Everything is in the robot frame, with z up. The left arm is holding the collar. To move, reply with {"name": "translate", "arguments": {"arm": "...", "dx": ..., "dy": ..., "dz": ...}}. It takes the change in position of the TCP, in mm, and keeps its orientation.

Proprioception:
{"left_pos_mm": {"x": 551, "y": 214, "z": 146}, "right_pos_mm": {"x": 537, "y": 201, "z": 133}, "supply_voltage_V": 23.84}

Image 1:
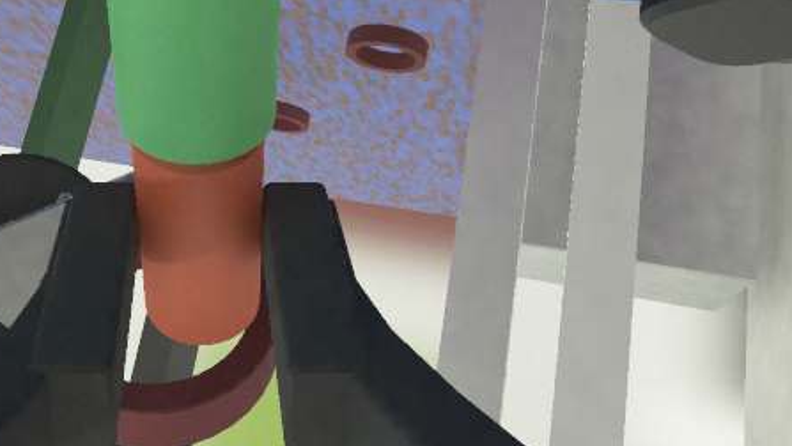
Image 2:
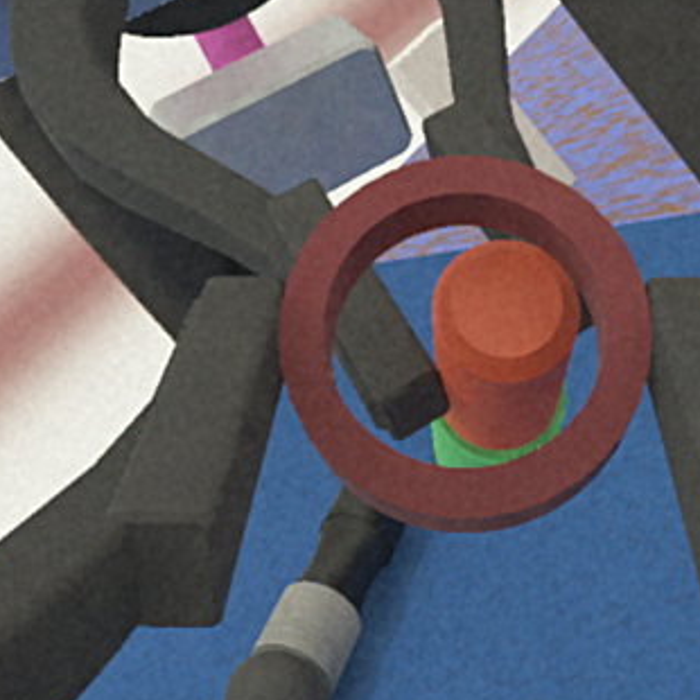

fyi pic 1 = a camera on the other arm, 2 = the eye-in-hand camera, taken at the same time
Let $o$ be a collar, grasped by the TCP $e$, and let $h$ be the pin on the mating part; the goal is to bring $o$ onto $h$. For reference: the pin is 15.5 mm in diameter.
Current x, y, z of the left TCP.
{"x": 551, "y": 214, "z": 146}
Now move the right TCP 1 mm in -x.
{"name": "translate", "arguments": {"arm": "right", "dx": -1, "dy": 0, "dz": 0}}
